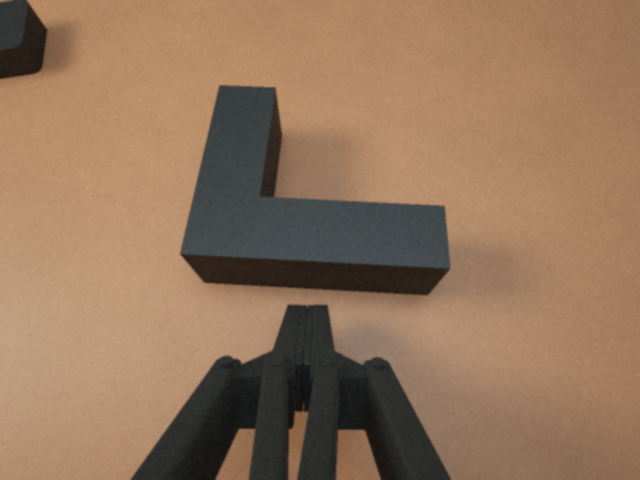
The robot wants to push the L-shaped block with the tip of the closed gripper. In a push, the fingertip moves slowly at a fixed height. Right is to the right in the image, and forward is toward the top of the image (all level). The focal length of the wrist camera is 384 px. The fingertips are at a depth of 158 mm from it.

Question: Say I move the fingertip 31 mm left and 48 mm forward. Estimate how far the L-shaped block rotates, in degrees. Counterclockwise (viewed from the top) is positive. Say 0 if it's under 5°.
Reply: -11
